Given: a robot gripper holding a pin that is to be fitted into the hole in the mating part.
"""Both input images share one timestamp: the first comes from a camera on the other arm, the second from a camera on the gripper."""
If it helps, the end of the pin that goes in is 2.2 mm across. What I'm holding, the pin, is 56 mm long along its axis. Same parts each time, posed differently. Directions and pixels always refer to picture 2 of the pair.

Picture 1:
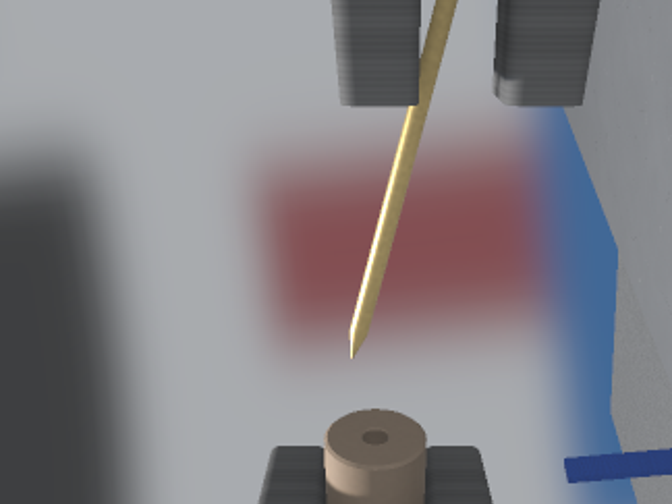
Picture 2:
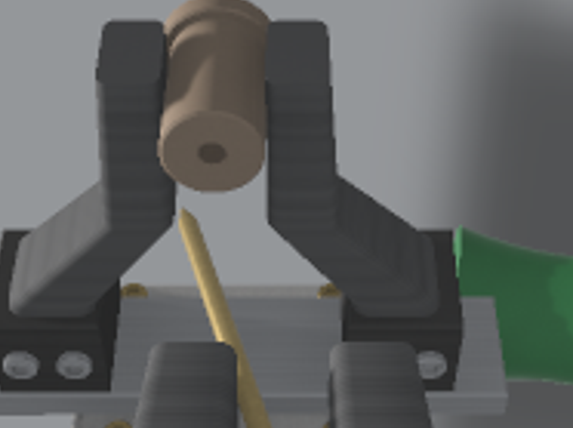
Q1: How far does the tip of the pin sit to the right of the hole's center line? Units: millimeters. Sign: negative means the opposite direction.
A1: -2.9
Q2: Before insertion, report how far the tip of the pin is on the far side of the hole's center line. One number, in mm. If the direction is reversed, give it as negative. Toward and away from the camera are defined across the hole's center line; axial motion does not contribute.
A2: -0.6
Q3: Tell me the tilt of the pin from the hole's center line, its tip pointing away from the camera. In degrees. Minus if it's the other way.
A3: 10
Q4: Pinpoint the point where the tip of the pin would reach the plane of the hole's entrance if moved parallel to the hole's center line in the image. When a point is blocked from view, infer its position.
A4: [188, 148]

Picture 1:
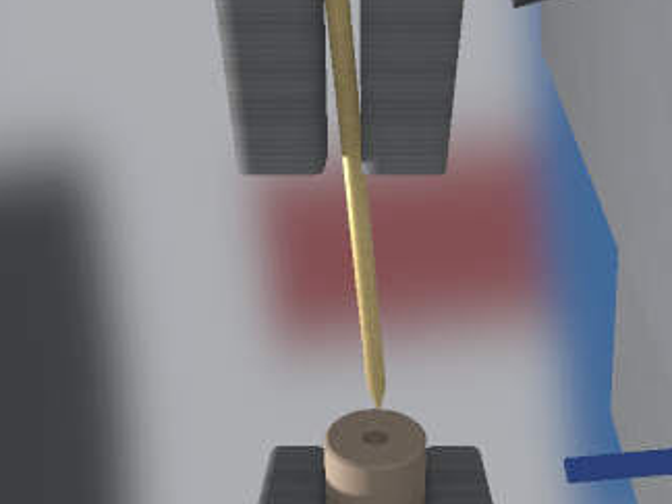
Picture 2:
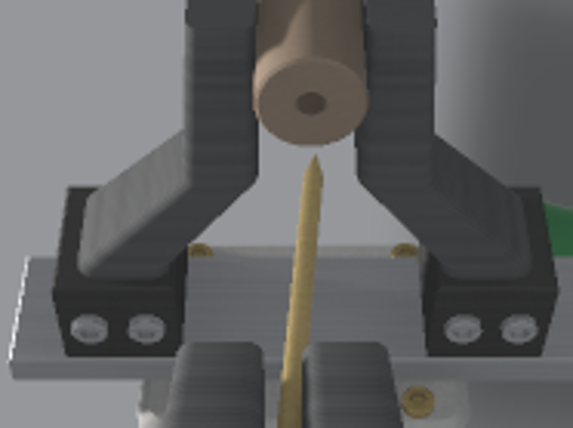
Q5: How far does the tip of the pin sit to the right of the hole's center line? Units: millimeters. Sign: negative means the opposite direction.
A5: 0.3
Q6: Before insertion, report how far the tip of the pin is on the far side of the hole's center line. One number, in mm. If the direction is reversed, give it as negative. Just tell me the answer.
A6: 2.6
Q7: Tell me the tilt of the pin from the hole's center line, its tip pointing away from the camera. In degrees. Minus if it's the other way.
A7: -2
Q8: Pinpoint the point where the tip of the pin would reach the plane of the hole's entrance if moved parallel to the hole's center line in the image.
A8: [314, 122]

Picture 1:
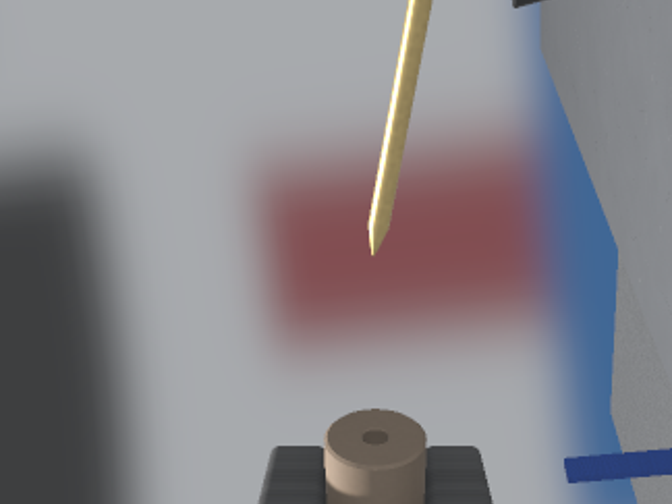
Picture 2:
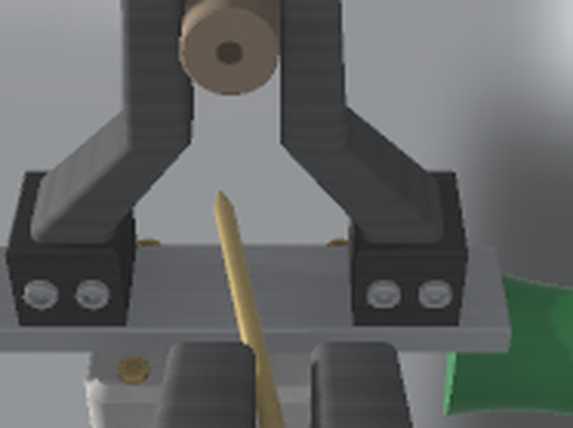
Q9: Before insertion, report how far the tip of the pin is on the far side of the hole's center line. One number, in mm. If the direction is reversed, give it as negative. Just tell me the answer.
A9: 3.3
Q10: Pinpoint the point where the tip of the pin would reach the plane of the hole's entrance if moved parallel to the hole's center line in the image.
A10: [228, 76]

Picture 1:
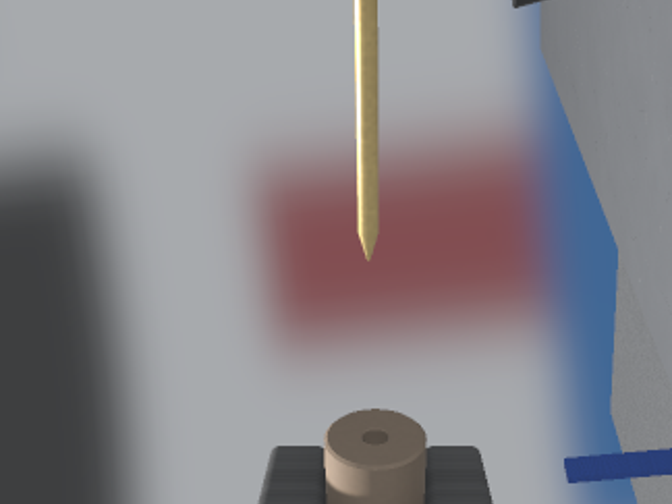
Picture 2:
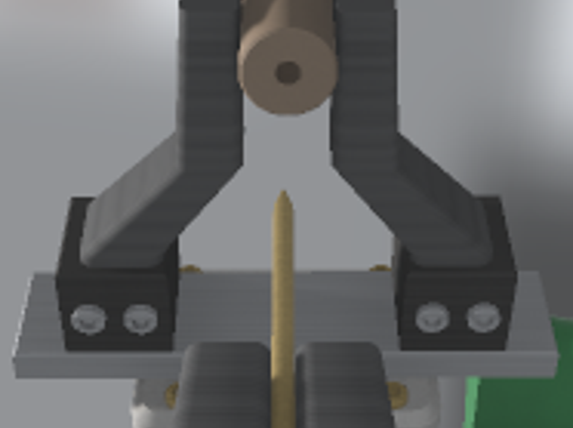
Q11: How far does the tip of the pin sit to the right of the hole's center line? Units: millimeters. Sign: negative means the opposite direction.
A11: -0.8
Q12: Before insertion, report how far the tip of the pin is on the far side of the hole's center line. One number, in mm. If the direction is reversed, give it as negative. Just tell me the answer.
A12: 1.7
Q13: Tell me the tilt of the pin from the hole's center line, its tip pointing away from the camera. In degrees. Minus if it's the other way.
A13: -2
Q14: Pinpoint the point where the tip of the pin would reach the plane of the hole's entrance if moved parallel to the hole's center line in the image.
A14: [282, 86]

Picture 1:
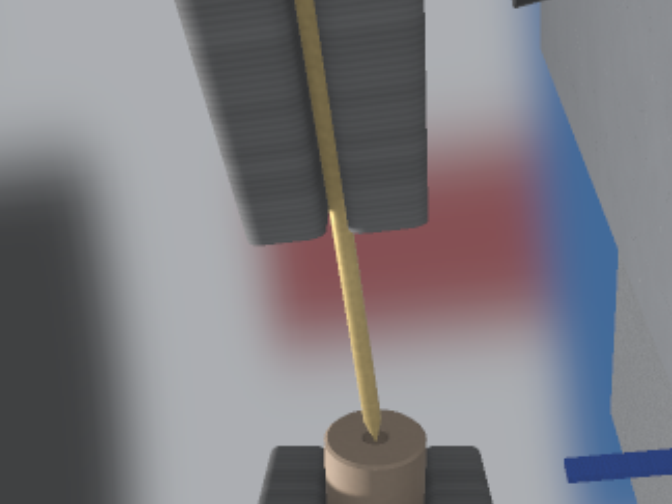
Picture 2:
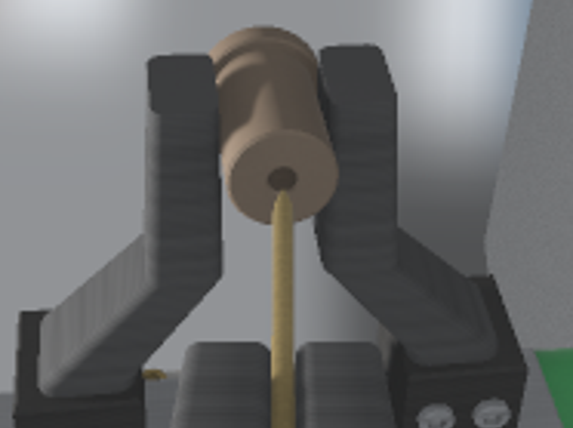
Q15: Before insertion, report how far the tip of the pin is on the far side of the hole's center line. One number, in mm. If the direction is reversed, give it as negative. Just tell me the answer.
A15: 1.2
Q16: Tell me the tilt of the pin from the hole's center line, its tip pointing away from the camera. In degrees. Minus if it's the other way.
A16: -1
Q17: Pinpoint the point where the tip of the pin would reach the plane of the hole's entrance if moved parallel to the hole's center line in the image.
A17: [283, 189]

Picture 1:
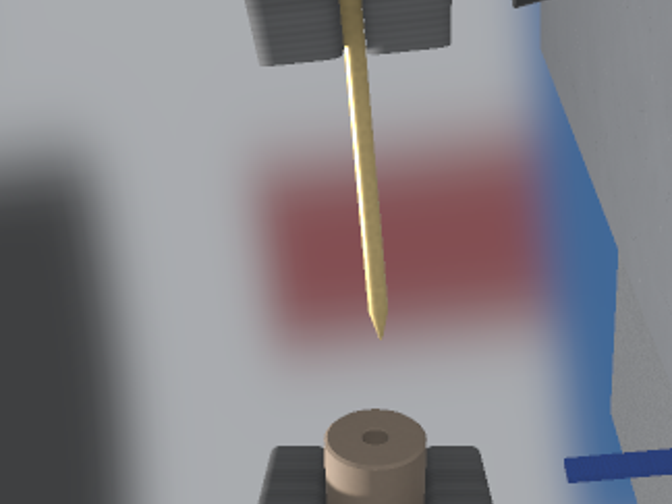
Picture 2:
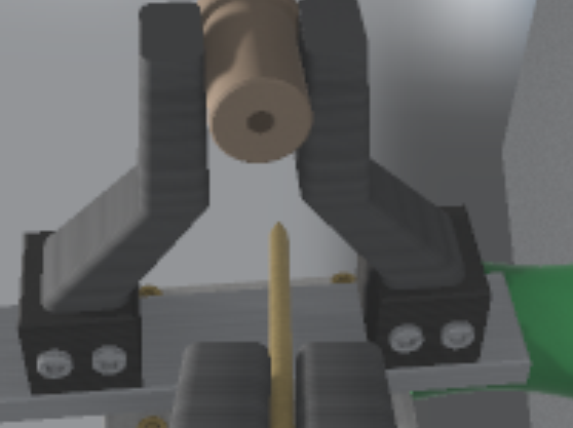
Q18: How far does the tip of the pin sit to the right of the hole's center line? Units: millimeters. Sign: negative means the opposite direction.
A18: 0.3
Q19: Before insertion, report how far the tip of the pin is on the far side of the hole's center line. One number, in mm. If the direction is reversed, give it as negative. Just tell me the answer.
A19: 3.2
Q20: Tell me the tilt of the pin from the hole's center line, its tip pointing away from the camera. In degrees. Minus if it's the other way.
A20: 11
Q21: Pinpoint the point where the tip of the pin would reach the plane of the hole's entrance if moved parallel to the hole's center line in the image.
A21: [266, 143]
